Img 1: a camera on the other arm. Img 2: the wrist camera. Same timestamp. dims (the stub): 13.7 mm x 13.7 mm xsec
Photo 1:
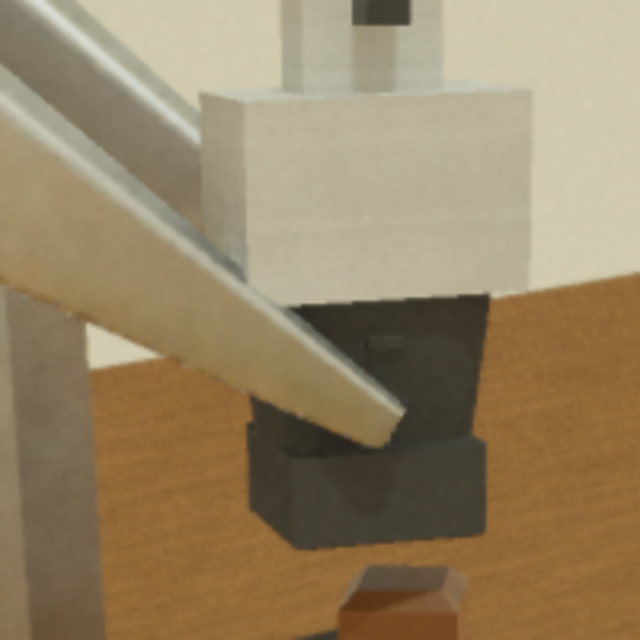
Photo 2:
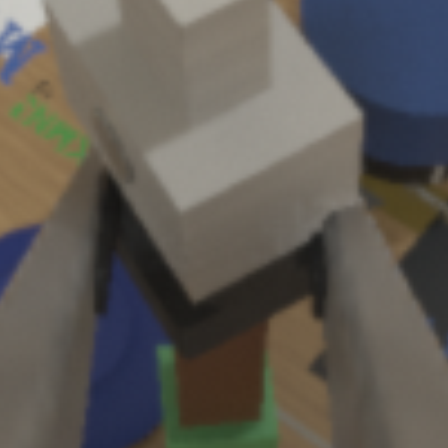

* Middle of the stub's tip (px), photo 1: (403, 577)
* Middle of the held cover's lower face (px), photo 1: (364, 521)
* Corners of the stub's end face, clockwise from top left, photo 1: (367, 565), (450, 566), (441, 591), (356, 589)
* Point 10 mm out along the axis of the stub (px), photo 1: (402, 494)
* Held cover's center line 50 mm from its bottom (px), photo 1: (361, 74)
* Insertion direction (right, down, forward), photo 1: [0.05, 0.94, 0.34]
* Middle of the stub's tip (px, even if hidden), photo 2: (214, 250)
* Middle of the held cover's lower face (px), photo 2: (217, 258)
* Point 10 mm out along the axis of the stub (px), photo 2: (214, 217)
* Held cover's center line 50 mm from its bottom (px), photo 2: (194, 44)
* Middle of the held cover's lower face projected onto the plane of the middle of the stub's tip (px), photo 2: (217, 279)
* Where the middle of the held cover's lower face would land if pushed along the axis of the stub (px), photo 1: (365, 576)
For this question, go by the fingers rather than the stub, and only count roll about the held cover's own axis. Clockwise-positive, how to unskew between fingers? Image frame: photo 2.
+31°
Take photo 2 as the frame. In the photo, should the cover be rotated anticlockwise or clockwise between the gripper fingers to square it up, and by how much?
It should be rotated 31° clockwise between the fingers.
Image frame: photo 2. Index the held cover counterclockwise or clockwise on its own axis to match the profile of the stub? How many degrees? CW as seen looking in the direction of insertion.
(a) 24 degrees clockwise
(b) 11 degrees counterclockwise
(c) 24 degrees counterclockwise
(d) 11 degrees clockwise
a
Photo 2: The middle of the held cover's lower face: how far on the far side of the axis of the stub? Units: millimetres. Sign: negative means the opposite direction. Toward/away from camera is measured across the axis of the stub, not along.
-4.5
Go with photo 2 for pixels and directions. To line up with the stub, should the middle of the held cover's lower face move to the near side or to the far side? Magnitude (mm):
Far side, 4.5 mm
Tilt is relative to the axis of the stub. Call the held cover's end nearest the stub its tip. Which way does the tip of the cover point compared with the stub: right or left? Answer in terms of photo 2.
Right
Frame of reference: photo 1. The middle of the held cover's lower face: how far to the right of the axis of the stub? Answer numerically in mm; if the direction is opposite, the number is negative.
-4.5
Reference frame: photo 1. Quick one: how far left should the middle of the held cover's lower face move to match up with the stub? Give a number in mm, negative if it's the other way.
-4.5
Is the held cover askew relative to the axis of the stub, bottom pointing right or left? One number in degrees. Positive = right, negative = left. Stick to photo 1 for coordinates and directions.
-1
